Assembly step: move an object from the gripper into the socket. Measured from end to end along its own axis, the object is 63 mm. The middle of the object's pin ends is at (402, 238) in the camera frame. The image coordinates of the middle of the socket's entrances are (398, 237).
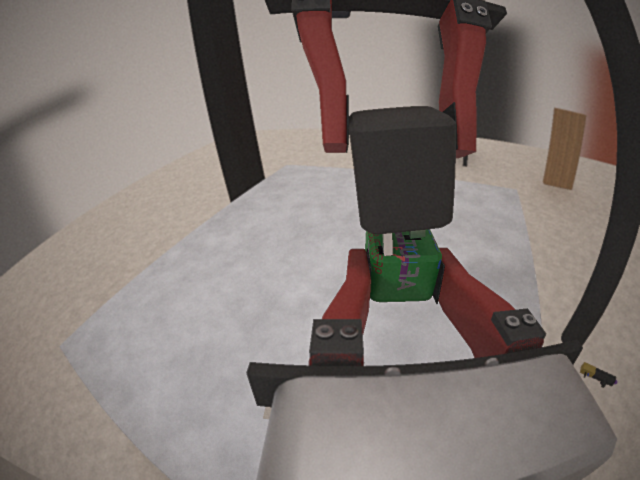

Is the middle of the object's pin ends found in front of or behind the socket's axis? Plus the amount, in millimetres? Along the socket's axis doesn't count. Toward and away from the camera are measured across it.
2.1 mm in front
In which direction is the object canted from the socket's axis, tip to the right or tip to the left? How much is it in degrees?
6 deg right
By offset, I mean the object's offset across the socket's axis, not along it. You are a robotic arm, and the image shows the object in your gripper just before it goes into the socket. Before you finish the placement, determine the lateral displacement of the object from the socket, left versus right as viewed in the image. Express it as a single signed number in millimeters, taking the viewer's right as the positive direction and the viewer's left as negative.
+2.2 mm
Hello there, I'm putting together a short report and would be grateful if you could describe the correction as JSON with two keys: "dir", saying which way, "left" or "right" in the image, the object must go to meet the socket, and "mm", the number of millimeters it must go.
{"dir": "left", "mm": 2.2}
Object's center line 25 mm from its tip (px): (402, 193)
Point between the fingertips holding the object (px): (398, 150)
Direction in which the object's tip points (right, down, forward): [0.16, 0.83, 0.54]
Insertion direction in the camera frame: [0.05, 0.83, 0.55]
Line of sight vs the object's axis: 56 deg
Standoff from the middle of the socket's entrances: 1.4 mm
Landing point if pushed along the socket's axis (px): (402, 240)
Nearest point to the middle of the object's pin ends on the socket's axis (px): (398, 235)
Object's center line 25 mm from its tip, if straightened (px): (407, 193)
